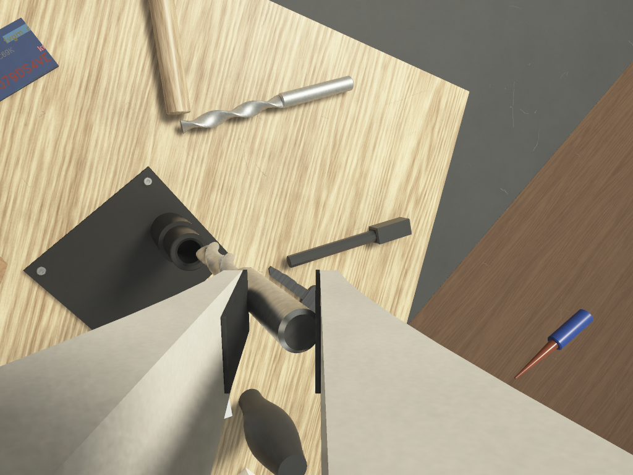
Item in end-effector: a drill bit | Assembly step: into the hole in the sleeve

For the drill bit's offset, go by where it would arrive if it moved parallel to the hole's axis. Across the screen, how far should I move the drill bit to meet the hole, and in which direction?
5.1 mm to the left

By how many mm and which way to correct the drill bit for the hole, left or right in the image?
5.1 mm left

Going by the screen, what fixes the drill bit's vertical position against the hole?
Bring it lower

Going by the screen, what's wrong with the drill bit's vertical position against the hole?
It's high
